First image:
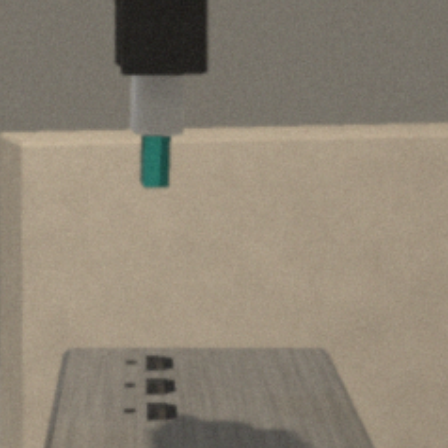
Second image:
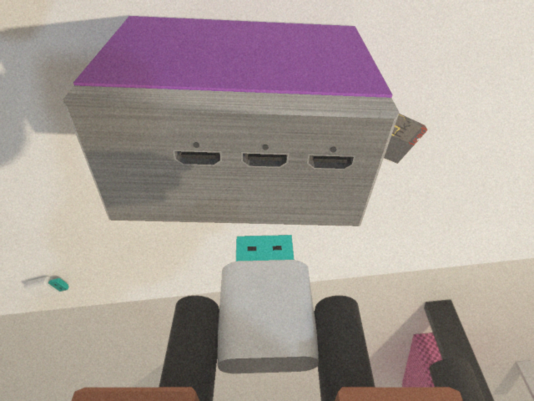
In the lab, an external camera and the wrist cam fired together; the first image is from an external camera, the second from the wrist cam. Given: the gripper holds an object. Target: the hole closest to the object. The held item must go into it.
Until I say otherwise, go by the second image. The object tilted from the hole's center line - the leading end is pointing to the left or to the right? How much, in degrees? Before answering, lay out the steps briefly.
Leading end at (264, 240)
30 mm back along its center line: (268, 360)
If it were straight, that would be at (264, 358)
The difference has a component of 3.5 px to the right
At about 5.06 px/mm, that's 3.5 / 5.06 = 0.7 mm
Its tail end leans asin(0.7 / 30) = 1° that way, so its leading end points to the left
Final answer: Left, 1°

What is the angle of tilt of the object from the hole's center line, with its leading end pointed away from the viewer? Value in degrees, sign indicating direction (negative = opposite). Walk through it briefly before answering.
Leading end at (264, 240)
30 mm back along its center line: (268, 360)
If it were straight, that would be at (264, 358)
The difference has a component of 1.8 px away from the viewer
At about 2.06 px/mm, that's 1.8 / 2.06 = 0.9 mm
Its tail end leans asin(0.9 / 30) = 2° that way, so its leading end points toward the viewer
Final answer: -2

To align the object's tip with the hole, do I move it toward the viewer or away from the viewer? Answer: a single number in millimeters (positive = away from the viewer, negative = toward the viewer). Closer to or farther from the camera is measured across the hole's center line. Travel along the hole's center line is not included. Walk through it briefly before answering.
The second image: leading end at (264, 240), hole at (264, 160)
The first image: leading end at (154, 185), hole at (160, 386)
Let g be the gap along the axis, d the offset away from the second image's camera, and s the offset to the right in the second image
s ≈ -0.3 mm
In the second image it looks 20.4 mm out along the axis: 0.61 g + 0.79 d = 20.4
In the first image it looks 34.4 mm out along the axis: 0.98 g + 0.01 d + 0.19 s = 34.4
Solving: g = 35.2 mm, d = -1.3 mm
Final answer: 1.3

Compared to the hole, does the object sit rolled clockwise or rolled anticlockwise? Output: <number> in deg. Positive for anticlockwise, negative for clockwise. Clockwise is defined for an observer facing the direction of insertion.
3
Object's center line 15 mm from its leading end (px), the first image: (157, 97)
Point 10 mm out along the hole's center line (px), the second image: (264, 180)
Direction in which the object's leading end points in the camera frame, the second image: [-0.03, -0.72, 0.70]
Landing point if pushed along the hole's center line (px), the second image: (263, 157)
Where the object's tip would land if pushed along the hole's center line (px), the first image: (153, 386)
